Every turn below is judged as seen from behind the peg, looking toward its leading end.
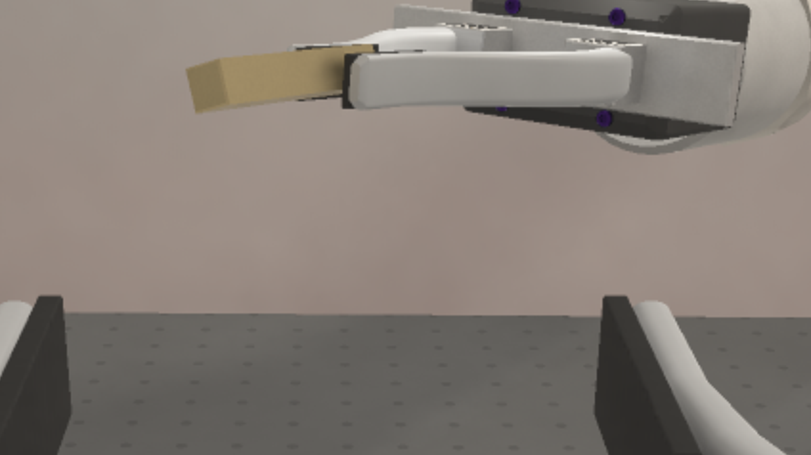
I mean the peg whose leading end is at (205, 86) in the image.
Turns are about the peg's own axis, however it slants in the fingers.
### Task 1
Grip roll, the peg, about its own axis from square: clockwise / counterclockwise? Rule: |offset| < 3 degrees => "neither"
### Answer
Clockwise
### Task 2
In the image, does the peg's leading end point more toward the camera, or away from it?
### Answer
Toward
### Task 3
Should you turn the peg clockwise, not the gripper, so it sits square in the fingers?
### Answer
No
